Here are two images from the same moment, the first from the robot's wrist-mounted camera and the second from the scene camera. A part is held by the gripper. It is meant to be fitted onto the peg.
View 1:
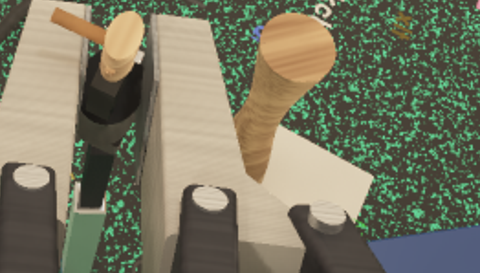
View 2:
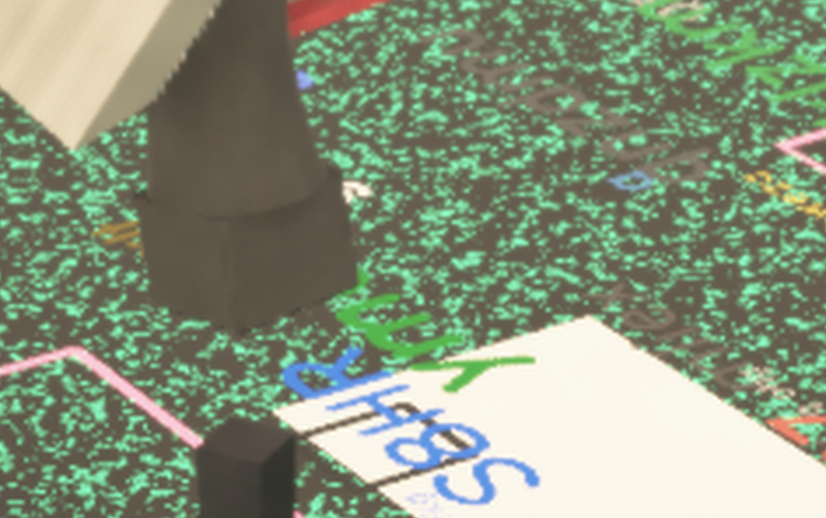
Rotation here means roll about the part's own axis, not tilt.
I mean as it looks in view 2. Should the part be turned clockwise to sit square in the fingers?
no

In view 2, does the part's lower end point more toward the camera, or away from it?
away
